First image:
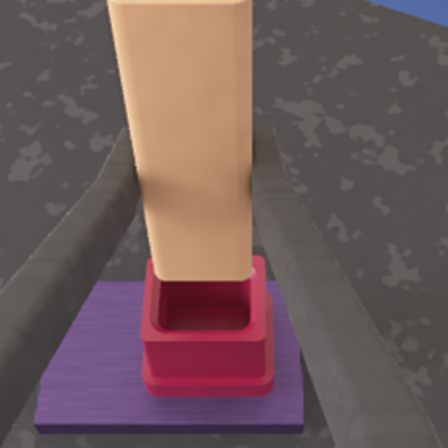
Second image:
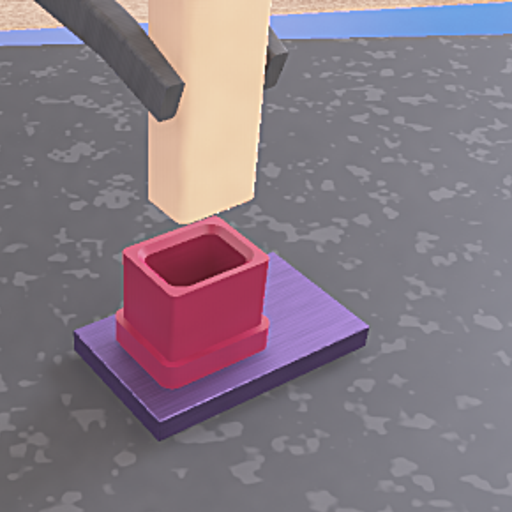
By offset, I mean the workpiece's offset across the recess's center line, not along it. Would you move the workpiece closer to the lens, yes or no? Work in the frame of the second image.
No
